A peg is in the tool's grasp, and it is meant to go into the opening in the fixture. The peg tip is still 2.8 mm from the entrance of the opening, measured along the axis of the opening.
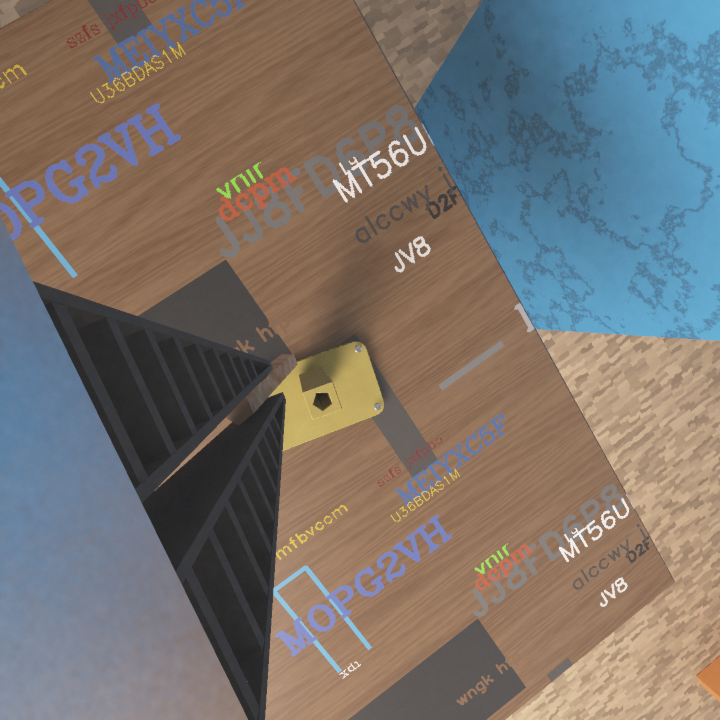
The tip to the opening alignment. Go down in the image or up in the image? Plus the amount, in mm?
20.8 mm down

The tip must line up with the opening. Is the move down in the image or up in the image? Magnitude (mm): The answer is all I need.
20.8 mm down

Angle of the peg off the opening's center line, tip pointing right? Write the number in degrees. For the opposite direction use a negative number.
+10.2

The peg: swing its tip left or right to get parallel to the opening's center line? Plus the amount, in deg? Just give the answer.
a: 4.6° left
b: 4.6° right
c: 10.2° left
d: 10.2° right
c

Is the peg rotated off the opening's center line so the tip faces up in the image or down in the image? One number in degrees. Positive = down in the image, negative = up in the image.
-2.3
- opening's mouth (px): (322, 400)
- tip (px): (288, 361)
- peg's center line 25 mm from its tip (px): (278, 371)
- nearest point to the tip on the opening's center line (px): (323, 401)
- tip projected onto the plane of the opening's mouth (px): (288, 361)
